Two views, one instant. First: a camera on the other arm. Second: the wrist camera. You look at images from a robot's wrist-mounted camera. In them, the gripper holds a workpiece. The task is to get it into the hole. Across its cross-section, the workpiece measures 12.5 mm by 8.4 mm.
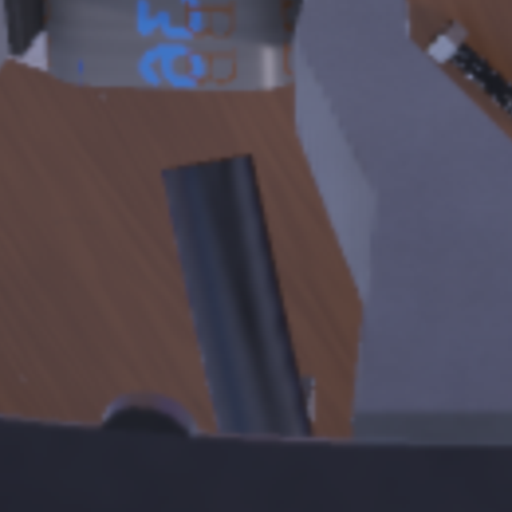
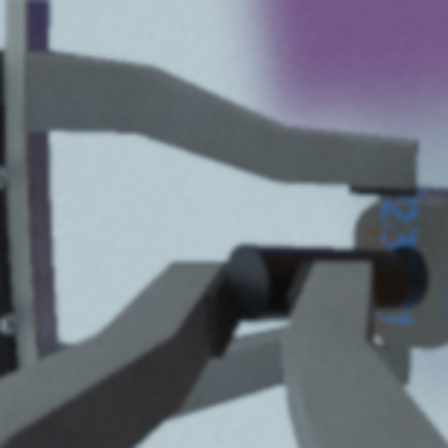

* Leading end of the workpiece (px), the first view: (206, 162)
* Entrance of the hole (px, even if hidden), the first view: (178, 59)
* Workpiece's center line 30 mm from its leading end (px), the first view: (256, 392)
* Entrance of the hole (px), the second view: (405, 278)
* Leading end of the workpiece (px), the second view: (388, 280)
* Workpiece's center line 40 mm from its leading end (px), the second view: (268, 283)
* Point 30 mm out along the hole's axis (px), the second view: (373, 321)
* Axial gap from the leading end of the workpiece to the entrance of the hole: 13.2 mm
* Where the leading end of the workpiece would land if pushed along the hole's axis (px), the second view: (401, 263)
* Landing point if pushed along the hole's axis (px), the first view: (202, 62)
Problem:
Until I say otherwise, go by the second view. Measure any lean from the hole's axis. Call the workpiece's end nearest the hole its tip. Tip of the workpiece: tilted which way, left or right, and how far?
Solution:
17° to the right
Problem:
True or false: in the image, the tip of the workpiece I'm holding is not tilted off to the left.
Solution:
True
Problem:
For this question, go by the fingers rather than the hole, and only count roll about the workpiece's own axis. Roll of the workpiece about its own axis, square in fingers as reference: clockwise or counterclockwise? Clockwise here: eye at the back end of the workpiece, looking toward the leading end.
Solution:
Counterclockwise
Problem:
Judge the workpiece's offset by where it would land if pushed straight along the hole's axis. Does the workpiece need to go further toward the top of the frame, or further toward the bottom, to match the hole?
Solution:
Further toward the bottom
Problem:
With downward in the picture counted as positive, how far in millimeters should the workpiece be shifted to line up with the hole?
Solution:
+3.1 mm
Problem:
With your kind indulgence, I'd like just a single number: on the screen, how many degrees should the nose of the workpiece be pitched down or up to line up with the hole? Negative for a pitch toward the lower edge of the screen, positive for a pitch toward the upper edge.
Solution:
+13°
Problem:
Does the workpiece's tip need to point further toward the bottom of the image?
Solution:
No
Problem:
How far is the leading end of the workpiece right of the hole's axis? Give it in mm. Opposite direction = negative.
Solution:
-0.7
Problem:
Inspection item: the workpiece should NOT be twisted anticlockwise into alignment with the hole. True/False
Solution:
True
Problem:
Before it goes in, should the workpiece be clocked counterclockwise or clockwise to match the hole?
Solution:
clockwise
